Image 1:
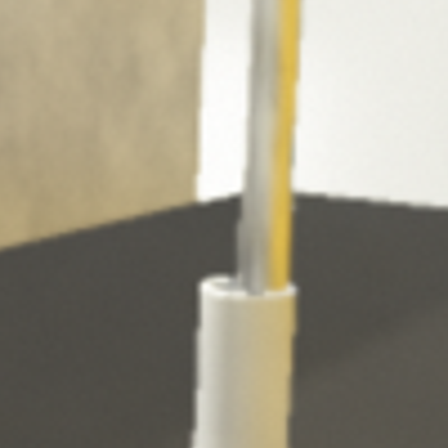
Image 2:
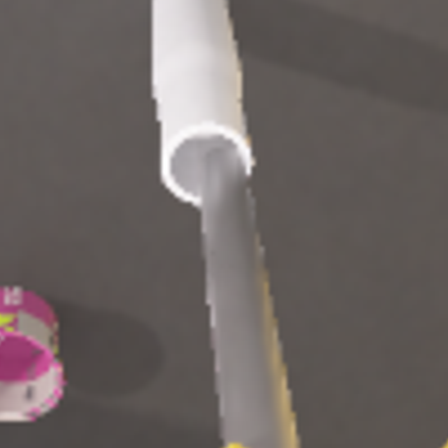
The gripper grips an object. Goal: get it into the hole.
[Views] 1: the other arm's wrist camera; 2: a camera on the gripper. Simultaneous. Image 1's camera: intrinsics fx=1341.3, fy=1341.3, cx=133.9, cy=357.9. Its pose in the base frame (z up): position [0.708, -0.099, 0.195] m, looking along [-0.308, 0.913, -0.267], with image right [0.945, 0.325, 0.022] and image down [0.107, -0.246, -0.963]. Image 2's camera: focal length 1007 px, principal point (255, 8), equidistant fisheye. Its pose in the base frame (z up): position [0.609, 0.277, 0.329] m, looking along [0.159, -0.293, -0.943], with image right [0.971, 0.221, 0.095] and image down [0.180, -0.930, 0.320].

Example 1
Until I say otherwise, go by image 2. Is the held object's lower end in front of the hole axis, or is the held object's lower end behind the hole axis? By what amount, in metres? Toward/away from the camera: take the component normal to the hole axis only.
0.0013 m behind
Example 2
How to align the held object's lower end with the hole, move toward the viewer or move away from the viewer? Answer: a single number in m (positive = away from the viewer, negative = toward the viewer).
-0.0013
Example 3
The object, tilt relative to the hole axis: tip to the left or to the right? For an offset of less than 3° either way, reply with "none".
none
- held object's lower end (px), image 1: (263, 287)
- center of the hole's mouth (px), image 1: (248, 286)
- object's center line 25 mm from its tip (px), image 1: (268, 171)
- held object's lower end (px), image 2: (221, 169)
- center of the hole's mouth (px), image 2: (206, 165)
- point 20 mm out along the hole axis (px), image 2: (212, 211)
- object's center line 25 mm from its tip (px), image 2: (229, 228)
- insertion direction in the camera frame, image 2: [-0.10, -0.32, 0.94]
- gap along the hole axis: 0.0001 m
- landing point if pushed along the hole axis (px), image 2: (221, 169)
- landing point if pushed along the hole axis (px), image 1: (263, 287)
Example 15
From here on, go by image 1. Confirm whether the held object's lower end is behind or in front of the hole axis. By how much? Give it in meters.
0.0010 m in front
